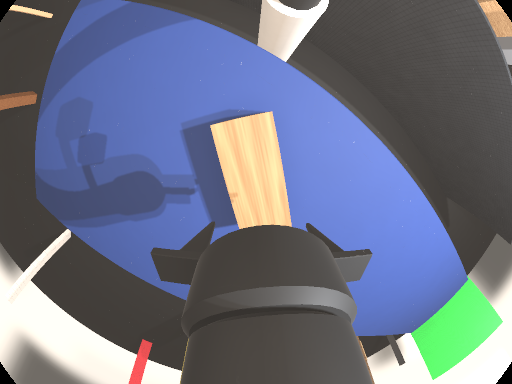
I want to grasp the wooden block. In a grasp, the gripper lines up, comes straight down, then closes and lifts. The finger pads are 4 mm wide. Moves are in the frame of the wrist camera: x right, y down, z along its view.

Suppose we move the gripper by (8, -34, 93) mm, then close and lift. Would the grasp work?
No

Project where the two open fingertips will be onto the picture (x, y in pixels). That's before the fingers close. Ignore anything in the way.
(237, 183) and (293, 185)

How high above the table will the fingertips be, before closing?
41 mm
